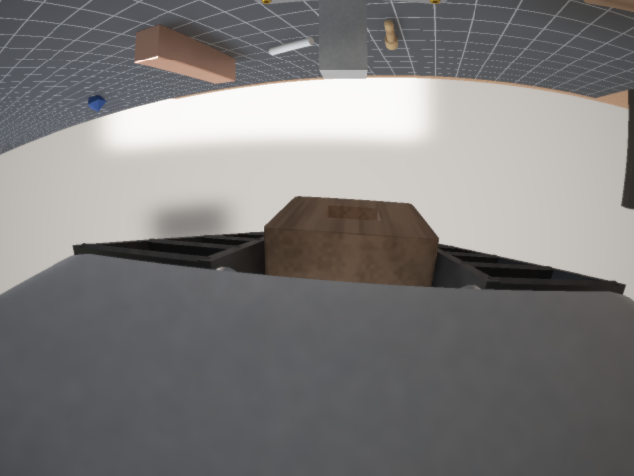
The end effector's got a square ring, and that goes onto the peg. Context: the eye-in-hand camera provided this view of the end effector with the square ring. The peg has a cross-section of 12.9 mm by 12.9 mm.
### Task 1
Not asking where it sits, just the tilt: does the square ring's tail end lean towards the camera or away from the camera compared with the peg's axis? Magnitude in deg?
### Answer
0.8° away
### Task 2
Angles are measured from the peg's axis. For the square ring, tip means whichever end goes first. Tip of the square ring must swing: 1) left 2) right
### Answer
1
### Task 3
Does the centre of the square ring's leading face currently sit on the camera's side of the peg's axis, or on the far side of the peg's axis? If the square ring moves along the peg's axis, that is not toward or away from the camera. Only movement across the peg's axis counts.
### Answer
camera's side
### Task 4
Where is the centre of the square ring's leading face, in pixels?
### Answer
(353, 212)
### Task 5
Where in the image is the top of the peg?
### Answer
(344, 75)
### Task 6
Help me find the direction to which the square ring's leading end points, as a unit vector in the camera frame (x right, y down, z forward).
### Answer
[0.03, -0.95, -0.30]
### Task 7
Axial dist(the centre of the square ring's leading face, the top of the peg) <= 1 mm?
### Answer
no
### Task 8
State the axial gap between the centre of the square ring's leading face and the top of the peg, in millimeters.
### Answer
40.3
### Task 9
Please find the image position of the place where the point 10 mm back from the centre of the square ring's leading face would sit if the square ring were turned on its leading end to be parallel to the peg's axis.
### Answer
(352, 245)
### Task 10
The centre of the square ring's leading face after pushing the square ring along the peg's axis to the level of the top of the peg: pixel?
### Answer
(354, 72)
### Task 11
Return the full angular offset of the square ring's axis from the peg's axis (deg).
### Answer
2.0
